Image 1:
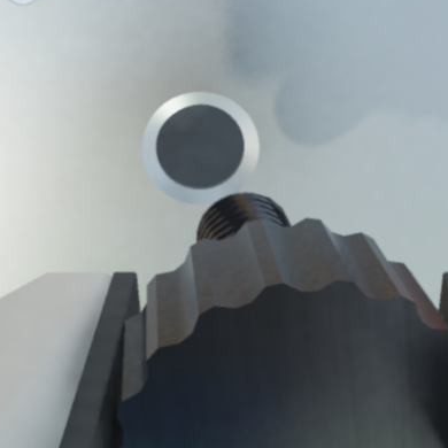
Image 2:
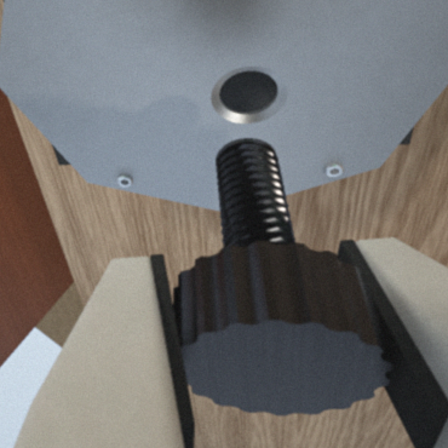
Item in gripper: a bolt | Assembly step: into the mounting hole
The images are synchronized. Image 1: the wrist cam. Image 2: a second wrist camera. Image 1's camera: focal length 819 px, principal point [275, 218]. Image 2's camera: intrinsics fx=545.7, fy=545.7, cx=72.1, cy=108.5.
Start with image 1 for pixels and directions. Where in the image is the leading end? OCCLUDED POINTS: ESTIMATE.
[242, 235]
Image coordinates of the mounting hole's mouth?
[200, 149]
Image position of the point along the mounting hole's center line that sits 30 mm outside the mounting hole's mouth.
[217, 226]
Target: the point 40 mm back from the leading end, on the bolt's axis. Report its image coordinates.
[299, 433]
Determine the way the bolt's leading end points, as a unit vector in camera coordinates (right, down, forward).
[-0.15, -0.37, 0.92]
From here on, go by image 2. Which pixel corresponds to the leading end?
[245, 158]
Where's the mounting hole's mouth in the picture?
[248, 96]
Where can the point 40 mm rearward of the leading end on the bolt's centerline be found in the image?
[275, 358]
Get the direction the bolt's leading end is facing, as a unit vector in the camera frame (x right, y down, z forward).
[0.13, -0.65, 0.75]
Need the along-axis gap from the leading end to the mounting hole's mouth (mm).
24 mm
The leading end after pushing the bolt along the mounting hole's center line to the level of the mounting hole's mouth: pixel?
[234, 83]
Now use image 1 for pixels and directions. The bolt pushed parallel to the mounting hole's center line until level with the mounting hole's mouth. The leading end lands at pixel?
[225, 172]
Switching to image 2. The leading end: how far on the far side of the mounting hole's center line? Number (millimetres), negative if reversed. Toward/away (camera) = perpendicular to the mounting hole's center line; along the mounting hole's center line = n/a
-4
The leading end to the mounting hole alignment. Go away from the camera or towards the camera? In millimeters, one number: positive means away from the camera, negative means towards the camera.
4
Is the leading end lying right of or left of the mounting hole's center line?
left
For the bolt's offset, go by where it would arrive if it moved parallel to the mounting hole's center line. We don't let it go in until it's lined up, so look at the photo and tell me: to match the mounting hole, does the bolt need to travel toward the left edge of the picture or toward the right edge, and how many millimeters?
Toward the right edge, 3 mm
